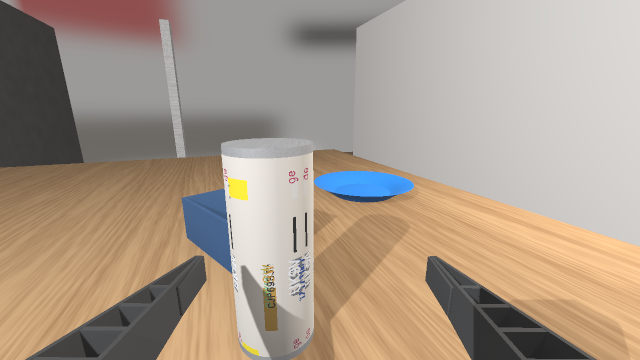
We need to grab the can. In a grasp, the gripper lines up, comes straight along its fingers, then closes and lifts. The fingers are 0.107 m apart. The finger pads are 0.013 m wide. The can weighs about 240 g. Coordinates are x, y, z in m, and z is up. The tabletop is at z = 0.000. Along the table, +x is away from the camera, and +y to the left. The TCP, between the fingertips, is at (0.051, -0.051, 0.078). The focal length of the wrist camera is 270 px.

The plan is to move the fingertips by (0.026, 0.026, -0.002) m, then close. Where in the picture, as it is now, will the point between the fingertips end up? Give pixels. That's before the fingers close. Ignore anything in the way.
(270, 245)

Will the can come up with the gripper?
No.

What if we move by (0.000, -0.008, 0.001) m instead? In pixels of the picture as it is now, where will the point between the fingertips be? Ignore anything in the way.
(332, 265)

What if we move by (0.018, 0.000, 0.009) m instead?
(316, 235)
